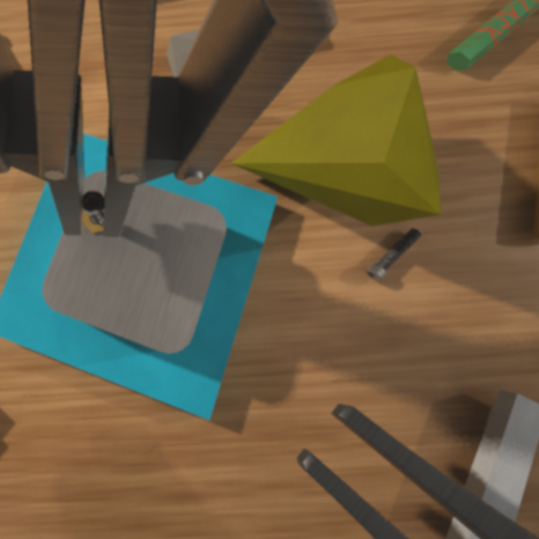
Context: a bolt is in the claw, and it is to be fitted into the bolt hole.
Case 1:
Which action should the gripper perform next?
It's lined up and straight, so push it straight in.

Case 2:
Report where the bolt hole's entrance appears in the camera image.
[97, 216]

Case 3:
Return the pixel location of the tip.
[97, 218]

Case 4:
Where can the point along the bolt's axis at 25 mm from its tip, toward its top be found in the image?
[93, 203]

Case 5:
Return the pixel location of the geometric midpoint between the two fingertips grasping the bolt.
[93, 204]

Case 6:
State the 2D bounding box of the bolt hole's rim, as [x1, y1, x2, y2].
[89, 209, 105, 224]

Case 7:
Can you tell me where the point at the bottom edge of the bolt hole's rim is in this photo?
[97, 224]

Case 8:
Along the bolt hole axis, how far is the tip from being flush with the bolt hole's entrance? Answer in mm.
Unclear from nearly end-on: roughly 0 to 6 mm. A side view would settle it.

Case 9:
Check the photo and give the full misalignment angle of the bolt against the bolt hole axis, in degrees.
0.3°

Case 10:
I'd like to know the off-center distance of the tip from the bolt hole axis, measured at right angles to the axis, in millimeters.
0.5 mm
